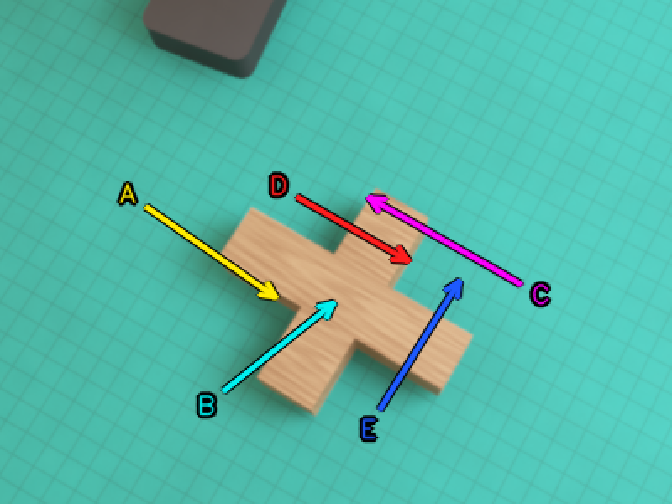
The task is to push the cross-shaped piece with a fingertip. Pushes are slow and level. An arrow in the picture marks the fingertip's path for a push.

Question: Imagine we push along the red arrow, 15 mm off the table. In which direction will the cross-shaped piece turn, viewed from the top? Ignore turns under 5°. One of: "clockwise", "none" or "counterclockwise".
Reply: clockwise
